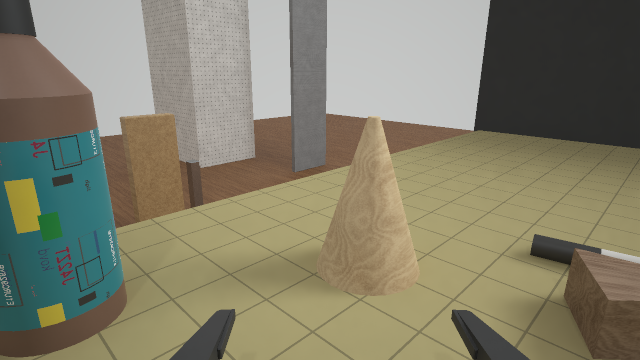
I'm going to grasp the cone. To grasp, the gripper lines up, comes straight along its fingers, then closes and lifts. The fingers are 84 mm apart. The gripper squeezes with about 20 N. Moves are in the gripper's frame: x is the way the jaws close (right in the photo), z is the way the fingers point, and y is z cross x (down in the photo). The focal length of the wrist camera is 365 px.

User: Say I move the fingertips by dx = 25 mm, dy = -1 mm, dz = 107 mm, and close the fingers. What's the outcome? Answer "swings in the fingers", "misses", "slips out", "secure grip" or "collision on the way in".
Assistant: secure grip
